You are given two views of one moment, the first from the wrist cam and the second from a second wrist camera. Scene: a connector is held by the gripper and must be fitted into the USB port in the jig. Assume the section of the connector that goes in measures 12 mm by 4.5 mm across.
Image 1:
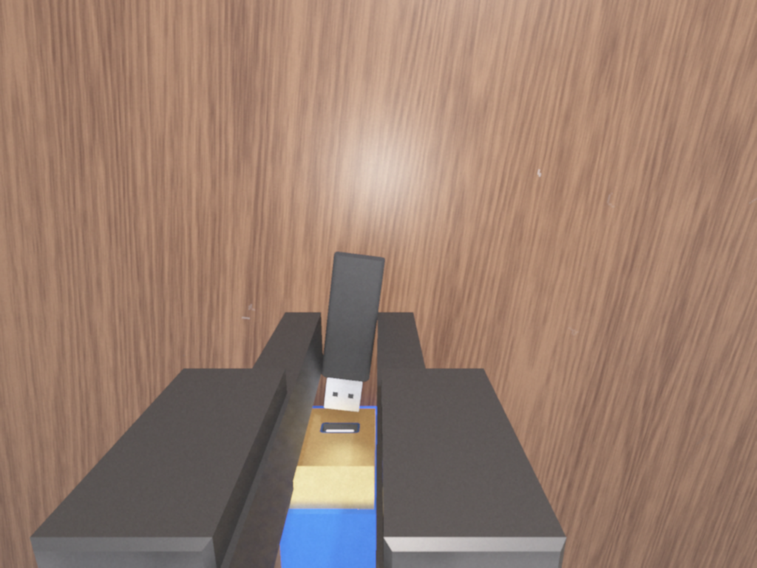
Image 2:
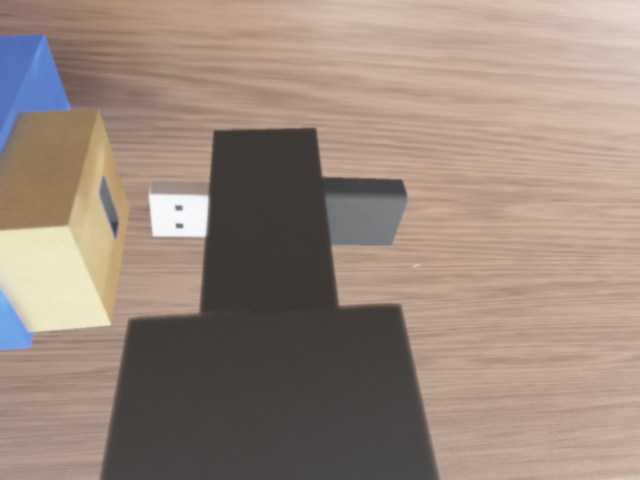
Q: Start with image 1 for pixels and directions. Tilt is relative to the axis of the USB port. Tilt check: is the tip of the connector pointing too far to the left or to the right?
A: left

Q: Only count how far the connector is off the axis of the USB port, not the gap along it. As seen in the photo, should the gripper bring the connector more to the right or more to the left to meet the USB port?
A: It should bring it more to the left.

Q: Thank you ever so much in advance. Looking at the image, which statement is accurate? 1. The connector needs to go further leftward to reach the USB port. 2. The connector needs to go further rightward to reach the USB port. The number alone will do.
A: 1
